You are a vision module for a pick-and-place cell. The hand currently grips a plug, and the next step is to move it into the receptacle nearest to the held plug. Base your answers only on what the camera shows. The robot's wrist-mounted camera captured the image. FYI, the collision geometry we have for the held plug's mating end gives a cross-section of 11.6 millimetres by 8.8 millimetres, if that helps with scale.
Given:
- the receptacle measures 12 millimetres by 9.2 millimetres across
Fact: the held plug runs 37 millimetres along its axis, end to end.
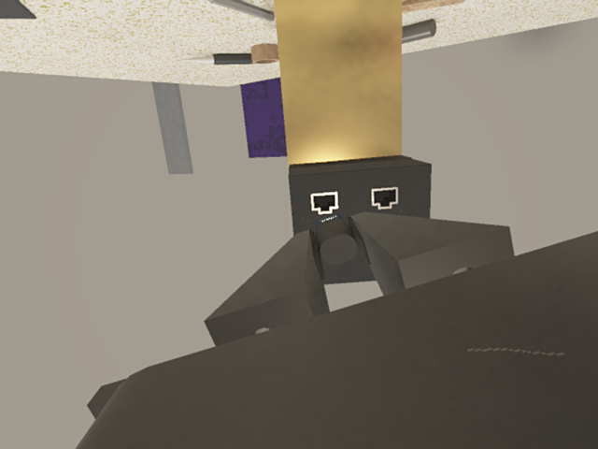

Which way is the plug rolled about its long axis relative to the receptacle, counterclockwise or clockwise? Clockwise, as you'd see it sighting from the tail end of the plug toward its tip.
counterclockwise
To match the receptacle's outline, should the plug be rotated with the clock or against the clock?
with
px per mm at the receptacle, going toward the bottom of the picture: 1.9
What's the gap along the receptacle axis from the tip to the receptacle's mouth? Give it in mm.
Can't tell exactly from nearly end-on: roughly 10 to 30 mm. A look from the side would settle it.
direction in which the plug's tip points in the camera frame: [0.00, -0.29, 0.96]
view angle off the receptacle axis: 11.9°
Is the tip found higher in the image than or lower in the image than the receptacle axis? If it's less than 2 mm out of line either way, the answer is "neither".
lower
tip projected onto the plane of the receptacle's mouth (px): (324, 210)
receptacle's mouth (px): (324, 201)
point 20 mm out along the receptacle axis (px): (327, 209)
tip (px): (329, 223)
